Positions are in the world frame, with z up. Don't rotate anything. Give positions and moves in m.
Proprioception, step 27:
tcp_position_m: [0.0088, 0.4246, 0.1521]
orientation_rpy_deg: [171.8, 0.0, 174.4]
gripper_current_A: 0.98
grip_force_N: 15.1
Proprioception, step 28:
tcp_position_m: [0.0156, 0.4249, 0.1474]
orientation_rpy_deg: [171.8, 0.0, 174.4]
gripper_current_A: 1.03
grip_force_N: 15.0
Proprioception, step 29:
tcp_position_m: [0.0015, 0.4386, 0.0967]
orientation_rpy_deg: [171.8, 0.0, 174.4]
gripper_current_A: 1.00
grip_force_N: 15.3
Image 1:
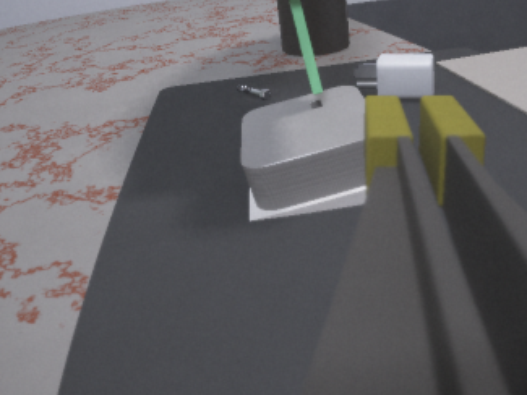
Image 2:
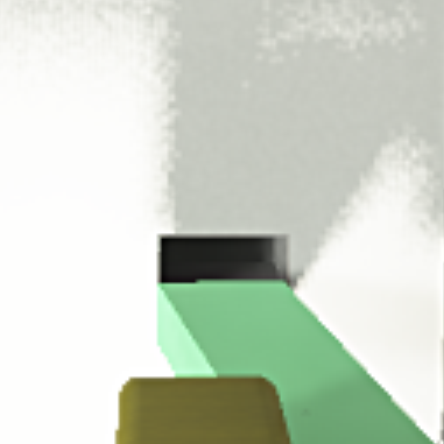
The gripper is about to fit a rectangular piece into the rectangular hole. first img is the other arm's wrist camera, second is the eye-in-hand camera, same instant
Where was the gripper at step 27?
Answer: [0.0088, 0.4246, 0.1521]
